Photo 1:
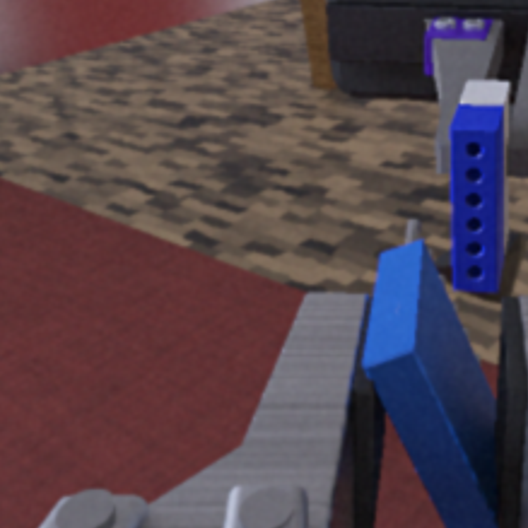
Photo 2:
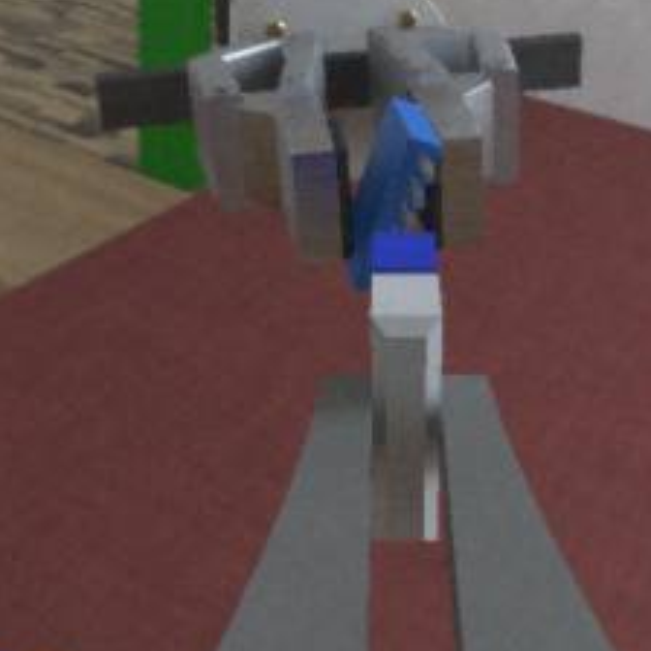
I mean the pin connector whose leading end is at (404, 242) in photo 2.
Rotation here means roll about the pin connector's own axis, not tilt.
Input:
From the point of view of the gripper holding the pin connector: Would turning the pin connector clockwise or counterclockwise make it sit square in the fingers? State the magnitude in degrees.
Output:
clockwise, 23°
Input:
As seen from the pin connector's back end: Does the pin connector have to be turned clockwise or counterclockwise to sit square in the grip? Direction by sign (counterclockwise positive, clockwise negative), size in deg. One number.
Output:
-23
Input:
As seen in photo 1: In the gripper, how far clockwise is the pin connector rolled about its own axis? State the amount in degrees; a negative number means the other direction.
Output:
-23
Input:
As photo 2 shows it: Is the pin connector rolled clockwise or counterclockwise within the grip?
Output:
clockwise
